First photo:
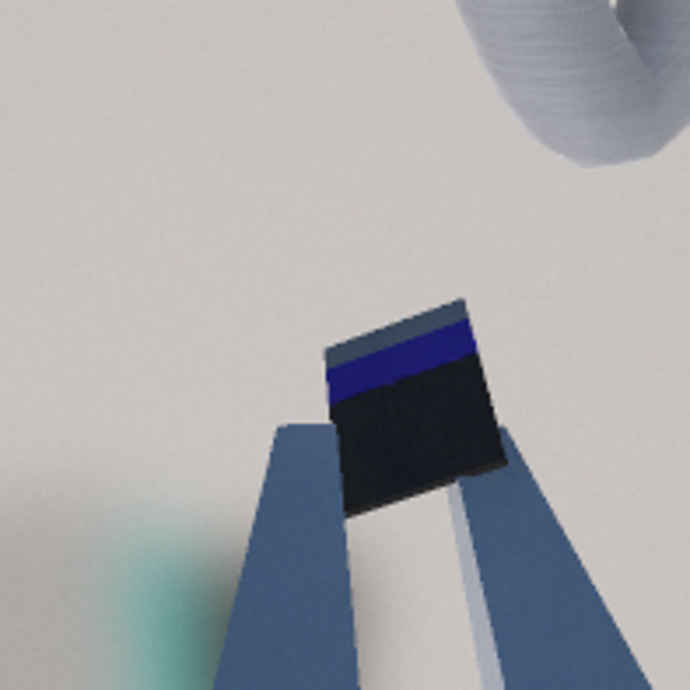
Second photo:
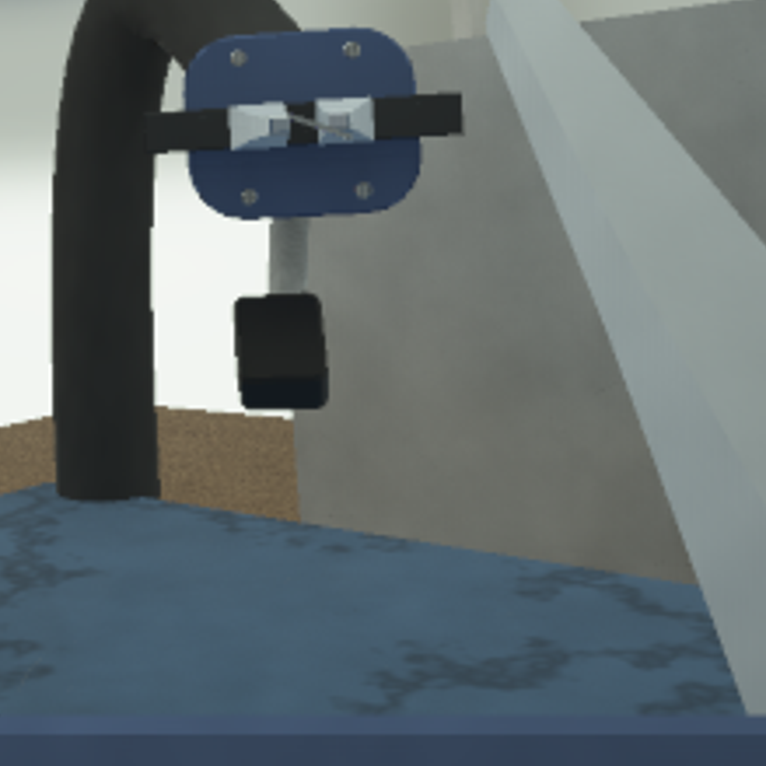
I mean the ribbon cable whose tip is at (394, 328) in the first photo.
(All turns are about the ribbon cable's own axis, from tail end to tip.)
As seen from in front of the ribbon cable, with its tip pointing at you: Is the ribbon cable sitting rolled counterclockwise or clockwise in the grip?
clockwise

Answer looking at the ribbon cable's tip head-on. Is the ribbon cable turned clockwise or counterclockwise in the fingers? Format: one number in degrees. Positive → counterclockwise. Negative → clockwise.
-23.2
